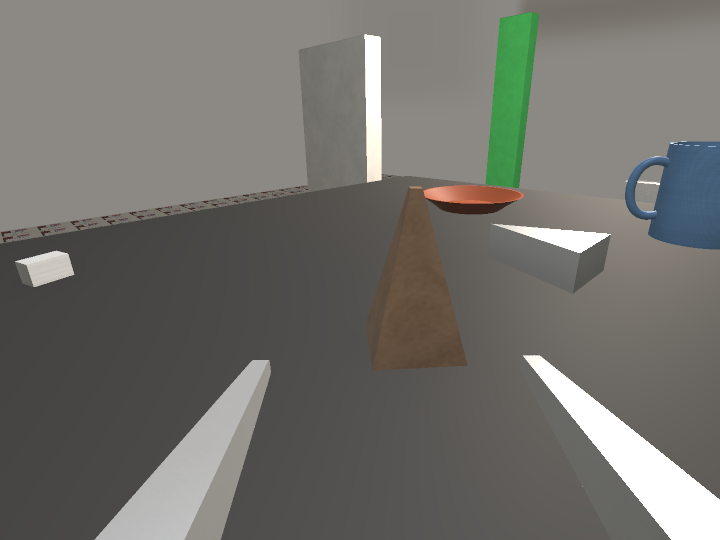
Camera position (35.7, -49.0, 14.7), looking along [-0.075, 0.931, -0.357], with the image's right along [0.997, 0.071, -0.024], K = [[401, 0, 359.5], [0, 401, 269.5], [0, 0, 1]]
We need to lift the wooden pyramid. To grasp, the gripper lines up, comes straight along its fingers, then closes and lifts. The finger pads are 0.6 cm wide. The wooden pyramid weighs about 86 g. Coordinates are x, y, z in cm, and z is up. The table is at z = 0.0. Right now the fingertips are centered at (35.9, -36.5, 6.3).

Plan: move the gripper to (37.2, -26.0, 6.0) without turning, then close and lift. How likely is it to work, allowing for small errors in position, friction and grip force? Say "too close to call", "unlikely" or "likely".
too close to call

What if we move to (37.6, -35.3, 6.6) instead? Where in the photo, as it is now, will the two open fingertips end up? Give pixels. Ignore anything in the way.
(320, 342) and (556, 338)

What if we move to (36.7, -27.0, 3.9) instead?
(330, 308) and (481, 306)

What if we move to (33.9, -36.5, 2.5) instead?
(229, 444) and (456, 441)
